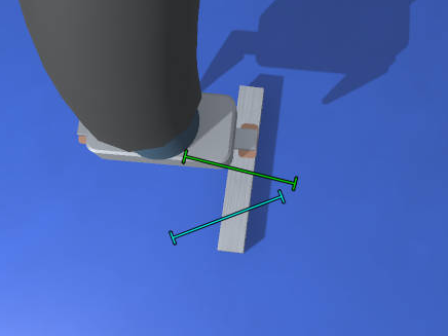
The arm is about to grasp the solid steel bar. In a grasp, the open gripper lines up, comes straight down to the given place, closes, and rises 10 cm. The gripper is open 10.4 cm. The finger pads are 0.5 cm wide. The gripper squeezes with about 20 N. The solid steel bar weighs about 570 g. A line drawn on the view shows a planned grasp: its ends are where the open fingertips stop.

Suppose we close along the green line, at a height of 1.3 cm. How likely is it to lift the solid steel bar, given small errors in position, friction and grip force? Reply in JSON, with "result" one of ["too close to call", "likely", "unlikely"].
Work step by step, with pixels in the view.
Open fingertips: (184, 156) and (294, 183)
Way in: clear.
The fingers overlap it by 0.8 cm from their tips.
Width at the pads: 2.2 cm
Once gripped, the pads press on it about 5° from head-on.
Weight: about 570 g
Center of mass: (241, 168), 0.3 cm horizontally from the middle of where it's gripped
The pads can hold that.
Answer: {"result": "likely"}
